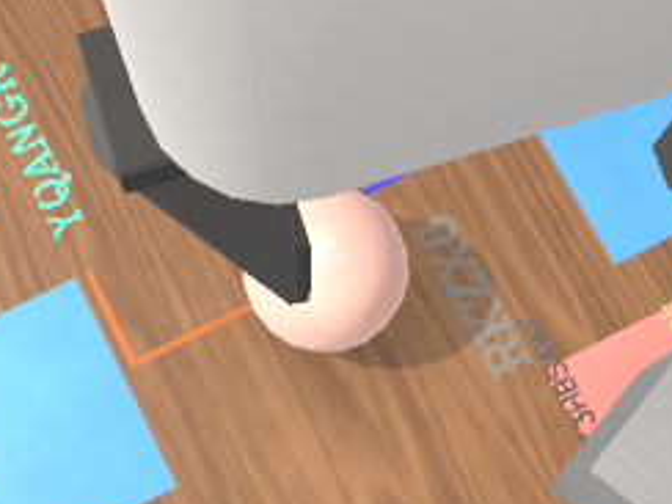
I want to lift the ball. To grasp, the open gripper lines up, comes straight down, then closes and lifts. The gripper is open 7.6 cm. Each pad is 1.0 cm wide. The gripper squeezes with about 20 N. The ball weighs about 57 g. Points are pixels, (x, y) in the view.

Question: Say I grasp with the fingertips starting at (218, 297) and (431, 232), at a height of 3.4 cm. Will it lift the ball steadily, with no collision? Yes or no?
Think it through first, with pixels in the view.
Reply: Way in: clear.
The fingers overlap it by 2.3 cm from their tips.
Width at the pads: 5.4 cm
Once gripped, the pads press on it about 10° from head-on.
Weight: about 57 g
Center of mass: (325, 269), 0.0 cm horizontally from the middle of where it's gripped
The pads can hold that.
Answer: Yes
